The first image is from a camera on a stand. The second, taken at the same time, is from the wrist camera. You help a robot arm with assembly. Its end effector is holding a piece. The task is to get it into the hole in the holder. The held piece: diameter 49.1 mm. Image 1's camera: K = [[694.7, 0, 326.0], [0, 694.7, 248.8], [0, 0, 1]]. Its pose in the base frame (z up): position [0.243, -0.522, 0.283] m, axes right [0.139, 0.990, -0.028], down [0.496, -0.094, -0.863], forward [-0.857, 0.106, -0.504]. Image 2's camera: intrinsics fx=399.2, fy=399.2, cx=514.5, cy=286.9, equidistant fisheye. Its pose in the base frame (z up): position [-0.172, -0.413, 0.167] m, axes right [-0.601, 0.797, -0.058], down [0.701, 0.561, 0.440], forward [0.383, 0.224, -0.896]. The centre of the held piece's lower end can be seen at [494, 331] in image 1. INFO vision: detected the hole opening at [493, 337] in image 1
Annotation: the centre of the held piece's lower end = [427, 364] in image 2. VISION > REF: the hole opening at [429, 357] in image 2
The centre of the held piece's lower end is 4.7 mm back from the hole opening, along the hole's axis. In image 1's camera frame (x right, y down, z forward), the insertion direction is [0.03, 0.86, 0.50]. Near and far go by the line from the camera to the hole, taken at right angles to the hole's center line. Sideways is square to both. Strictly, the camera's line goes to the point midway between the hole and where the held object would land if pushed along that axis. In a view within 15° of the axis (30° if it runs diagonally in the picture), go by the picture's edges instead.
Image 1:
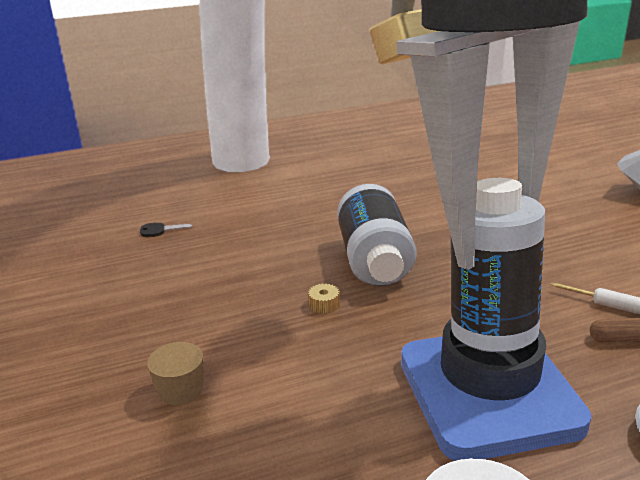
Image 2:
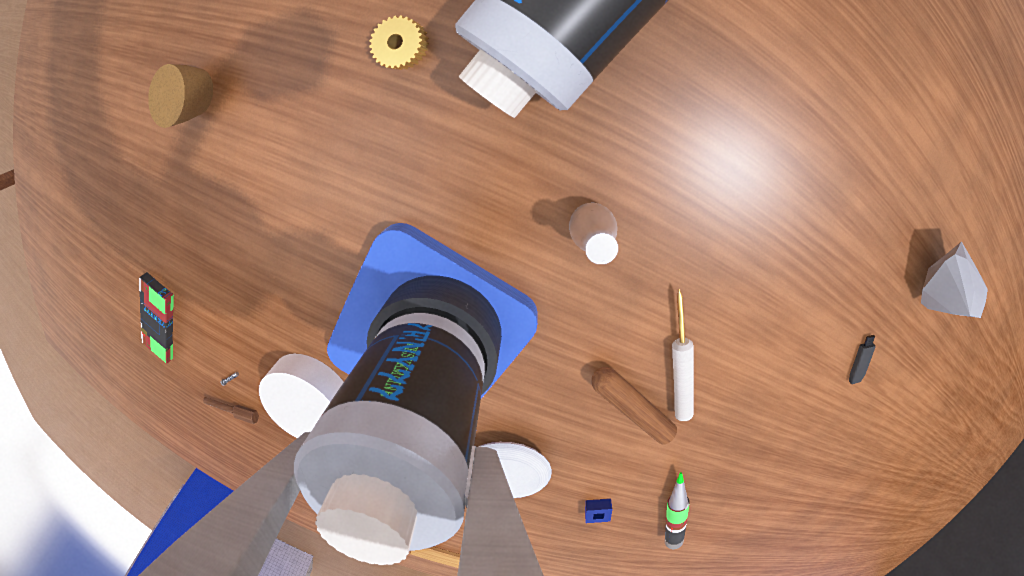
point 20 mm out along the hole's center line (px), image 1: [497, 309]
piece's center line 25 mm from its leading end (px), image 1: [495, 292]
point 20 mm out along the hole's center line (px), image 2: [418, 387]
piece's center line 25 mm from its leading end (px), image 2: [413, 398]
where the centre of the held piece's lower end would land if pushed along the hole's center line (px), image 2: [430, 357]
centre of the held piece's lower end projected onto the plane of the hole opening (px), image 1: [493, 337]
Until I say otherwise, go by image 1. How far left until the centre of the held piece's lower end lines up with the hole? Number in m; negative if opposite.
0.0000
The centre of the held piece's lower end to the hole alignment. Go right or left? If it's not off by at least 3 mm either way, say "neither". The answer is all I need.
neither
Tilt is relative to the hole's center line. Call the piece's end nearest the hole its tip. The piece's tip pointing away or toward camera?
toward
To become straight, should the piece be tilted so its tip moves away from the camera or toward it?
It should be tilted so its tip moves away from the camera.
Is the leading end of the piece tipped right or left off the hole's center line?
right
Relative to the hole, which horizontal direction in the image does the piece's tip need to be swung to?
Left
